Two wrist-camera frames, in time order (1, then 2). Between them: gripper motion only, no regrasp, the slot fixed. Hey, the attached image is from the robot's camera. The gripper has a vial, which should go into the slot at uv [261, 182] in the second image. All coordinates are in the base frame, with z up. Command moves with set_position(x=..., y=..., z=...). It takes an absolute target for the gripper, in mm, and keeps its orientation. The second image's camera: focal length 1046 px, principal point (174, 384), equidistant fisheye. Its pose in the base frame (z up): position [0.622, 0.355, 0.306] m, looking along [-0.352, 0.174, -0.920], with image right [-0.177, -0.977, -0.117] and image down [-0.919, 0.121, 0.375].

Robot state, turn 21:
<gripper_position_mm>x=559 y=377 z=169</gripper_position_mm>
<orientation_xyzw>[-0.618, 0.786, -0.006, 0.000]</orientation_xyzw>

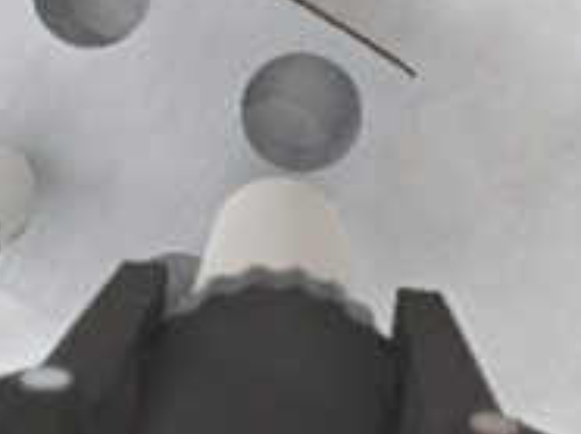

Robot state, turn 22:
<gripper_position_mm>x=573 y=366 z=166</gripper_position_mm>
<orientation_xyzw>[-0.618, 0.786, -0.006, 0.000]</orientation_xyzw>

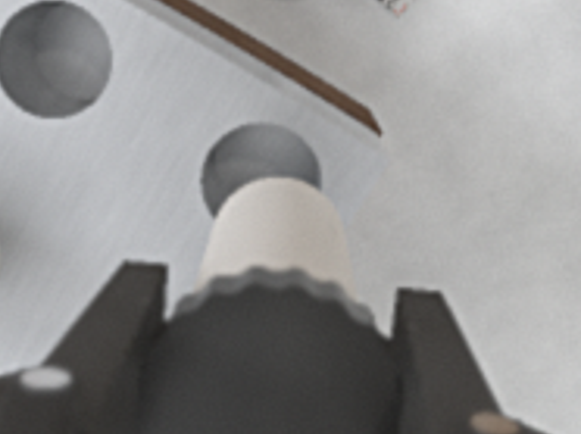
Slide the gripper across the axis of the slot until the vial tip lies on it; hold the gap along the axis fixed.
set_position(x=580, y=370, z=166)
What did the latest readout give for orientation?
[-0.618, 0.786, -0.006, 0.000]
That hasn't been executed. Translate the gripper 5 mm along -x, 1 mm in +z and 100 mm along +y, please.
set_position(x=568, y=466, z=167)
